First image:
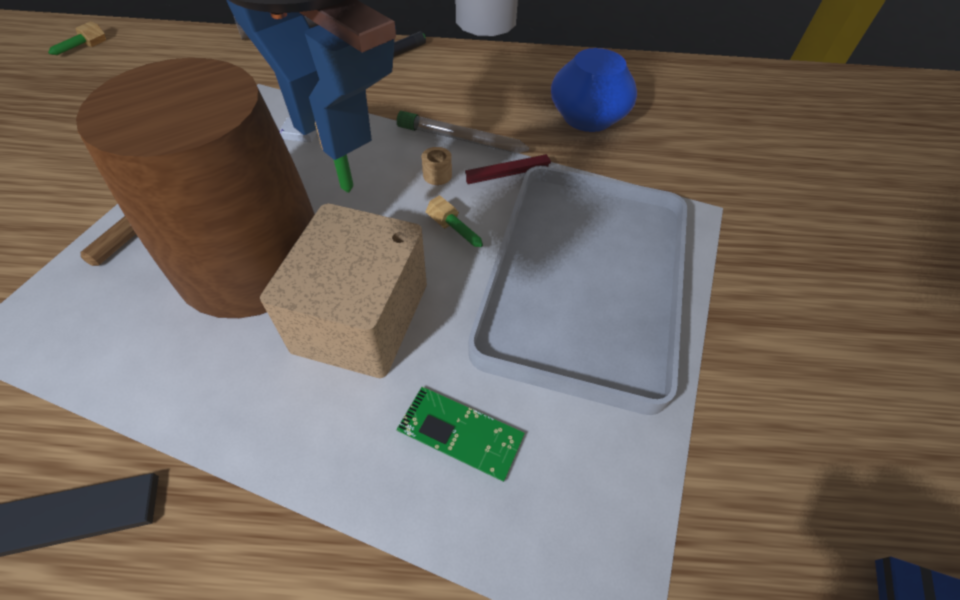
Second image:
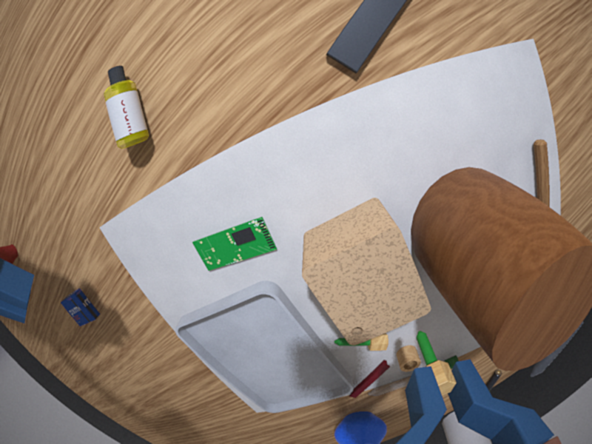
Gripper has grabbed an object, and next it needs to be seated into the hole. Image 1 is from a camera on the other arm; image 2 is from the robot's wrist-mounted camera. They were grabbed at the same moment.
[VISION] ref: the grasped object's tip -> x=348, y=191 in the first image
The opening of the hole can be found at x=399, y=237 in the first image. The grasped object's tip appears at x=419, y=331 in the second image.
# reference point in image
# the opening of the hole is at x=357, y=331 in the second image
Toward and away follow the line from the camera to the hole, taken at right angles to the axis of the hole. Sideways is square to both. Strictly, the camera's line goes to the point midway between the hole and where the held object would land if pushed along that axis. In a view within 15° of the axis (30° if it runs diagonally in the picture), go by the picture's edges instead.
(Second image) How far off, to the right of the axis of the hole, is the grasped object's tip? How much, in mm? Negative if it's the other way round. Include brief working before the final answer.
Leading end at x=419, y=331, hole at x=357, y=331
Gap along the axis ≈ 5.3 mm
Pushed straight in, it lands at x=417, y=326
Its miss has a component of 59.1 px right
Scale that way ≈ 1.64 px/mm
Offset = 59.1 / 1.64 = 36.0 mm
Answer: +36.0
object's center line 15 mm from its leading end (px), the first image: x=342, y=168
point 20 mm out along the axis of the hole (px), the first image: x=395, y=207
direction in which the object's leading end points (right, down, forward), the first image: [-0.03, 0.59, 0.81]
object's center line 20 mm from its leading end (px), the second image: x=429, y=356
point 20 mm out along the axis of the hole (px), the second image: x=361, y=356
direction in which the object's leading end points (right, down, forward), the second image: [0.03, -0.39, 0.92]
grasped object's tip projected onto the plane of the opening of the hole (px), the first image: x=350, y=199
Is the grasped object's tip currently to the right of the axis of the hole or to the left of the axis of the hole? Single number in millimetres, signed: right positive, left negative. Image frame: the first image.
-20.3
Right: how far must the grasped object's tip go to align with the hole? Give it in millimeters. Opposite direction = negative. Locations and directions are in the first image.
+20.3
